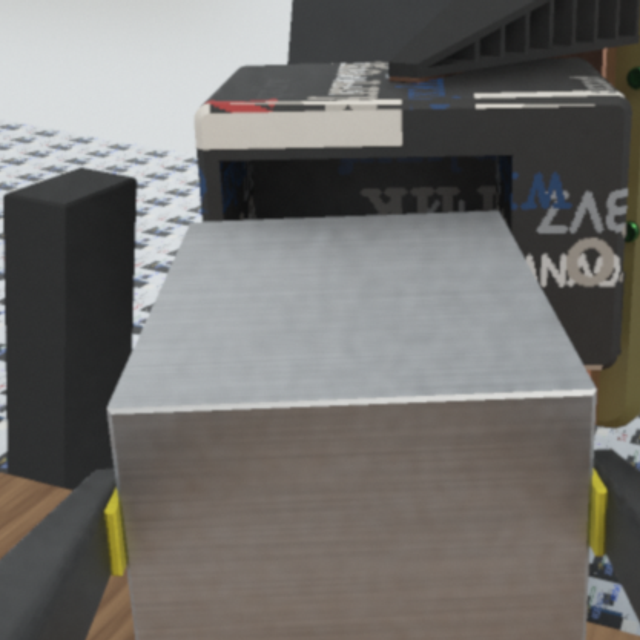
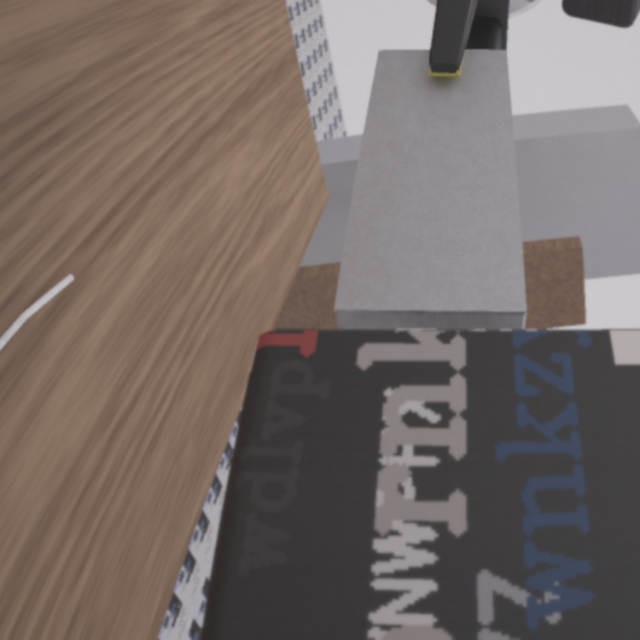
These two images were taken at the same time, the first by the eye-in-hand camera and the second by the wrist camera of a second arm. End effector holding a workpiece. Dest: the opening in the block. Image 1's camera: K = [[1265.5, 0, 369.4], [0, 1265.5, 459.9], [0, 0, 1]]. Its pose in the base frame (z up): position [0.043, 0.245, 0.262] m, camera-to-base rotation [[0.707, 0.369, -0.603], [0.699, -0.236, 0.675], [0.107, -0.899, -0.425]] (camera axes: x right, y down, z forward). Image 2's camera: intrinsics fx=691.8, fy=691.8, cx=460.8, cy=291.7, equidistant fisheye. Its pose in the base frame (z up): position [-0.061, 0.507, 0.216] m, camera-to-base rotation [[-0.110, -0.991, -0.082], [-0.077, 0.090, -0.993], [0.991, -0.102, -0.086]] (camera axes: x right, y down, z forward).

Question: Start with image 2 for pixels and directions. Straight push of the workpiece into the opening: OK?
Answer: No. Swing the workpiece's tail end 3 degrees farther from the camera, pivoting on its leading end. Shift the workpiece 0.0034 m right and 0.0026 m closer to the camera. Then slide it straight in.
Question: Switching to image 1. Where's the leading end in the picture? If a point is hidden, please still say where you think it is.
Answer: [348, 312]
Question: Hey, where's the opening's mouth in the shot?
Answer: [367, 253]
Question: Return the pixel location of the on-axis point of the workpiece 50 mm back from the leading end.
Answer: [353, 433]
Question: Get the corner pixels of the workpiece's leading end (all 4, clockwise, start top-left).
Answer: [193, 224], [495, 213], [493, 395], [209, 406]
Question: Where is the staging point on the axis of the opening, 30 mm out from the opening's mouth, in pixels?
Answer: [361, 305]
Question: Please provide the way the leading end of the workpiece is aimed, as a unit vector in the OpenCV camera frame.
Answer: [-0.03, -0.40, 0.92]
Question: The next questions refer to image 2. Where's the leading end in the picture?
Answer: [433, 389]
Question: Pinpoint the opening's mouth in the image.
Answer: [451, 492]
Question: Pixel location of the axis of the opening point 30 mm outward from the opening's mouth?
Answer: [452, 348]
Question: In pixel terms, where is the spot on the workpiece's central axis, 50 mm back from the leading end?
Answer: [440, 201]
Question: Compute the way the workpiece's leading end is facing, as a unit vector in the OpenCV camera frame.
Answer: [-0.01, 0.78, -0.63]
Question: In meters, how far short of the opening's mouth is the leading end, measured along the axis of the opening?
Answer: 0.0223 m
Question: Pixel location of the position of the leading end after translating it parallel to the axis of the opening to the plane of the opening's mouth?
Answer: [430, 498]
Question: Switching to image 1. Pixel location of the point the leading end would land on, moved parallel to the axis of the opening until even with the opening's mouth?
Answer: [354, 274]
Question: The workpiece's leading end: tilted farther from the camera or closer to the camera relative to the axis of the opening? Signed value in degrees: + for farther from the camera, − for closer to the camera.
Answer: +1
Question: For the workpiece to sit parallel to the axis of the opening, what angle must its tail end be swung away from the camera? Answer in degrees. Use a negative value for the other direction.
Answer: +1
